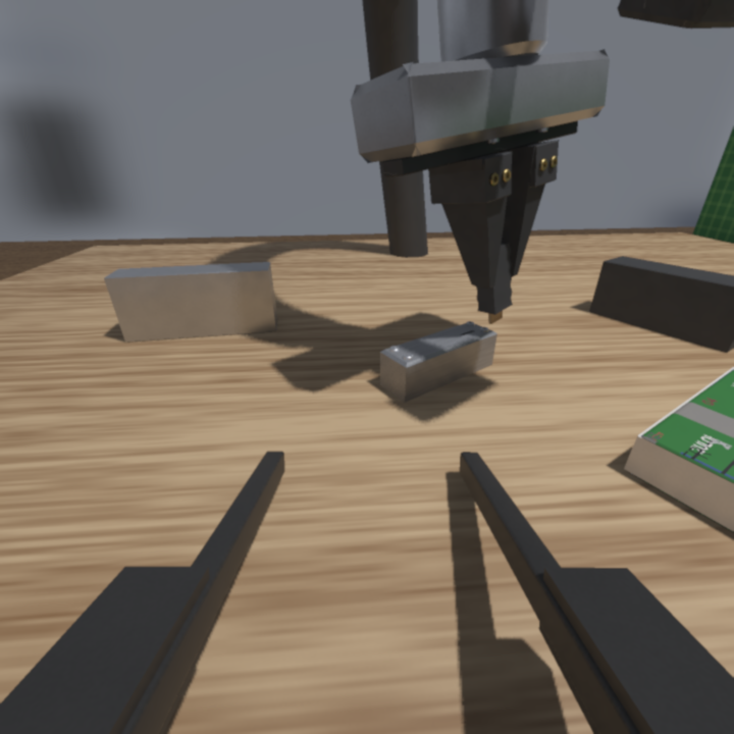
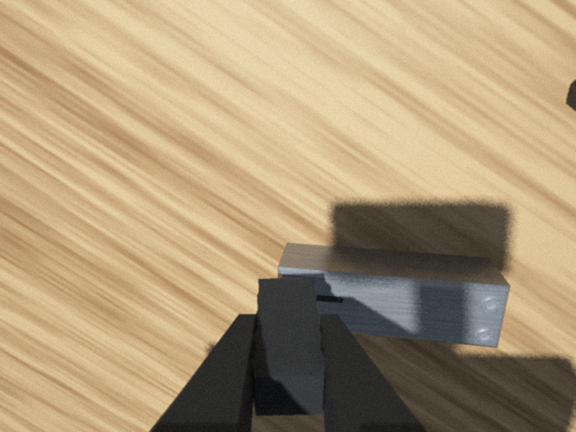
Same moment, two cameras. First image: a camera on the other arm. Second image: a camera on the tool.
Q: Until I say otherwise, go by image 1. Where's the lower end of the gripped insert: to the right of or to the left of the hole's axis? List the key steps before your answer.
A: Leading end at (495, 320), hole at (467, 332)
Gap along the axis ≈ 7.6 mm
Pushed straight in, it lands at (493, 333)
Its miss has a component of 25.7 px to the right
Scale that way ≈ 1.8 px/mm
Offset = 25.7 / 1.8 = 14.3 mm
Answer: right
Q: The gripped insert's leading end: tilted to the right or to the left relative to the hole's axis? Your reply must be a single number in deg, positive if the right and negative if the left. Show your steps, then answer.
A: Leading end at (495, 320)
10 mm back along its center line: (494, 304)
If it were straight, that would be at (498, 303)
The difference has a component of 3.6 px to the left
At about 1.89 px/mm, that's 3.6 / 1.89 = 1.9 mm
Its tail end leans asin(1.9 / 10) = 11° that way, so its leading end points to the right
Answer: +11
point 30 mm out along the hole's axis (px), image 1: (474, 281)
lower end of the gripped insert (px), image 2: (285, 280)
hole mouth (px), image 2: (326, 298)
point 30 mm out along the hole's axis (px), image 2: (319, 358)
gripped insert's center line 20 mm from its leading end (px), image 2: (287, 325)
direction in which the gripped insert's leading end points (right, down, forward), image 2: [-0.02, -0.43, 0.90]
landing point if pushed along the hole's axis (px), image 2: (289, 269)
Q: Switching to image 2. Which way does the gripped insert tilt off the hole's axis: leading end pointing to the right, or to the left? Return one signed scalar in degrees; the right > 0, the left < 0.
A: -10
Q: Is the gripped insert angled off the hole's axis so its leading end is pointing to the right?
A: no
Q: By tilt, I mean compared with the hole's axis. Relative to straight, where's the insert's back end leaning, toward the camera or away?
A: It's leaning away from the camera.
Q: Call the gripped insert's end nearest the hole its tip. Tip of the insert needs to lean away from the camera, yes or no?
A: Yes
